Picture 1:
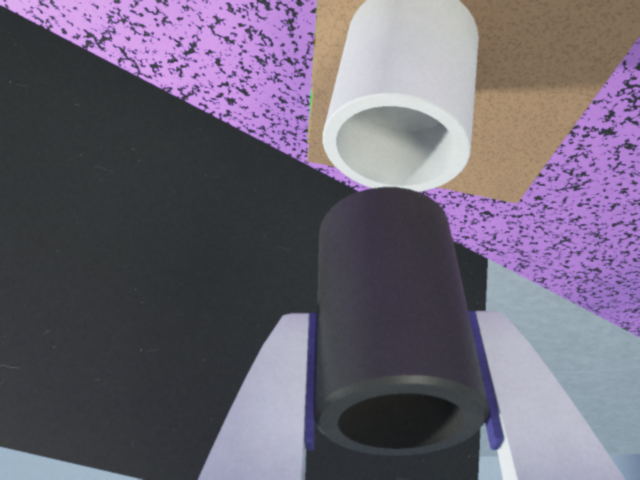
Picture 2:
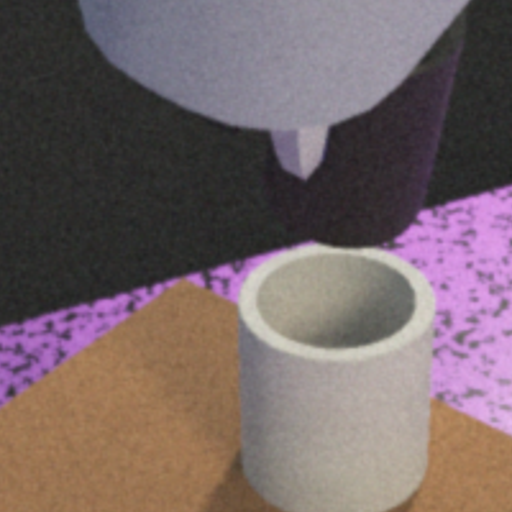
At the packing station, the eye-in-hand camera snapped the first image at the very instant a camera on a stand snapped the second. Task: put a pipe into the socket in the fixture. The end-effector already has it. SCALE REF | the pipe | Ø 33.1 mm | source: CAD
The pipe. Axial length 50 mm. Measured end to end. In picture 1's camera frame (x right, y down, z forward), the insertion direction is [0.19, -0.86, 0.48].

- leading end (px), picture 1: (383, 236)
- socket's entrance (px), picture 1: (394, 149)
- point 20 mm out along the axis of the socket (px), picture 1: (385, 207)
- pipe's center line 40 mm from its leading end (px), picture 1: (396, 377)
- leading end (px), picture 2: (343, 185)
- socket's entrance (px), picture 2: (336, 299)
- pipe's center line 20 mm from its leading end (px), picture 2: (356, 118)
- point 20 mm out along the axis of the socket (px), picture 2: (337, 221)
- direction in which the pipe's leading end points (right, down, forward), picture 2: [-0.08, 0.59, 0.81]
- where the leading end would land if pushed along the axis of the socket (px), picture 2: (341, 304)
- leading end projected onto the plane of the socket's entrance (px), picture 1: (398, 145)
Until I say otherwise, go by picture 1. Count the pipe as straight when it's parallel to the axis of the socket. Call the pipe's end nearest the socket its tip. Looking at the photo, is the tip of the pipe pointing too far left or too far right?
It's pointing too far left.
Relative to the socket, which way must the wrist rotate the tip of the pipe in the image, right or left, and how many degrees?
Right, 10.0 degrees
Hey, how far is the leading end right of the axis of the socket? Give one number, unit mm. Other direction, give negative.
1
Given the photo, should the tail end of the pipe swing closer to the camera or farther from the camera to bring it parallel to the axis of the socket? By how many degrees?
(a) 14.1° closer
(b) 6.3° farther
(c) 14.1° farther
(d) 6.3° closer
c
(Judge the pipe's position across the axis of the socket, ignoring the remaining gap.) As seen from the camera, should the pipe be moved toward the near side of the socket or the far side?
far
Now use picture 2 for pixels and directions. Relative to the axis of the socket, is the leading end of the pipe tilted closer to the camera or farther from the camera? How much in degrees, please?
farther, 16.0°
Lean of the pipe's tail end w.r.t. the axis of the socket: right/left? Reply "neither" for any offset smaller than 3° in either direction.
right
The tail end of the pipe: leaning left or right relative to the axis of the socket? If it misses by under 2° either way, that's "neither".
right
